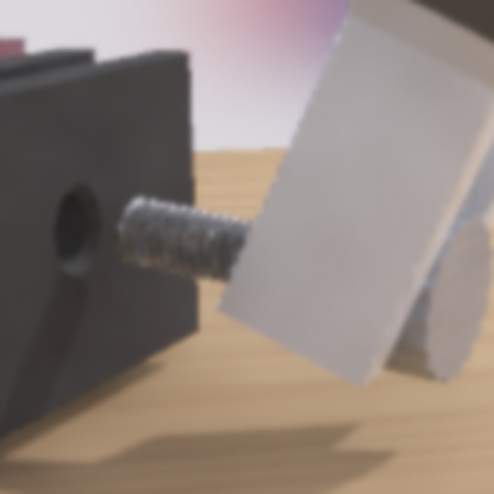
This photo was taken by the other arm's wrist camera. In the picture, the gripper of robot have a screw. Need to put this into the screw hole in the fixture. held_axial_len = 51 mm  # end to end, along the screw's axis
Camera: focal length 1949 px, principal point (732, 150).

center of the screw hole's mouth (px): (78, 229)
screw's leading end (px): (133, 230)
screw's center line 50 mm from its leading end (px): (451, 297)
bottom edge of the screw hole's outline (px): (76, 265)
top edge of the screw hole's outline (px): (80, 193)
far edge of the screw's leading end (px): (149, 231)
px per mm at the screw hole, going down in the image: 7.0
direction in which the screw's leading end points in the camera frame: [-0.96, -0.18, 0.22]
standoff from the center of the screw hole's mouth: 5 mm
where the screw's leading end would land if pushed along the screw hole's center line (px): (98, 228)
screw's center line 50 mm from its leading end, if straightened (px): (463, 245)
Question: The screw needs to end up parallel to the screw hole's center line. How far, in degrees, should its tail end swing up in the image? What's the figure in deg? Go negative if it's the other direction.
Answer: 8
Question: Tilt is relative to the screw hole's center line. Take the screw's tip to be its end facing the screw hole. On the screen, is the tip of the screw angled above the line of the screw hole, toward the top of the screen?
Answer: Yes
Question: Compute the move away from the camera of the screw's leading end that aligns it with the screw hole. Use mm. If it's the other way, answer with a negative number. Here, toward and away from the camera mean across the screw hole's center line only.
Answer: -6
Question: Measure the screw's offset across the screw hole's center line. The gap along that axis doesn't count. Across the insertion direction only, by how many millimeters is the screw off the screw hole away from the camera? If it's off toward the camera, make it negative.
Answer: +6 mm
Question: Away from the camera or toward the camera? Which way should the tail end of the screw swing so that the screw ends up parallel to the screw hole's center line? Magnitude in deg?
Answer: away, 3°
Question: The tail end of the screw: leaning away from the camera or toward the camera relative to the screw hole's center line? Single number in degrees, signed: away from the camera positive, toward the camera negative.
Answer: -3
